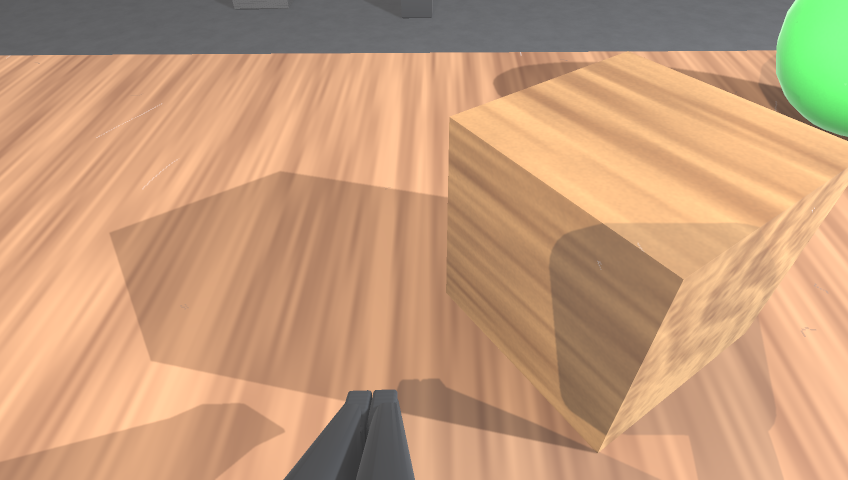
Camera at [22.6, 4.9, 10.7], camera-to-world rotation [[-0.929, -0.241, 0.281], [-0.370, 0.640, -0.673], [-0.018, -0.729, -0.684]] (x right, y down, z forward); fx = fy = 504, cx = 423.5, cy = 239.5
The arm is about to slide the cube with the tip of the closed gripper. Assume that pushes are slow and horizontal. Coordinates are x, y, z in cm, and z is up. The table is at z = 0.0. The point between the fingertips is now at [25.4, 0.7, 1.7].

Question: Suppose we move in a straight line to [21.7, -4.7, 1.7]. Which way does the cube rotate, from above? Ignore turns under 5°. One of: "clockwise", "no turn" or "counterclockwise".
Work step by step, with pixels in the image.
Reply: The push goes from [373, 407] to [607, 266].
In the image, it goes mostly right.
The center of mass is at [613, 236]. Projected to the push's height, it's at [603, 269].
The push's line passes through the center of mass.
Pushing right, through the center of mass, slides it with almost no turn.
Answer: no turn

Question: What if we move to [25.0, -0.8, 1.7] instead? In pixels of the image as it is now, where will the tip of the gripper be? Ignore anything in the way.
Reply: [422, 353]

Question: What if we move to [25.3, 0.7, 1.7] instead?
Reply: [380, 410]

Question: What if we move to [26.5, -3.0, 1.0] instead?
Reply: [402, 282]
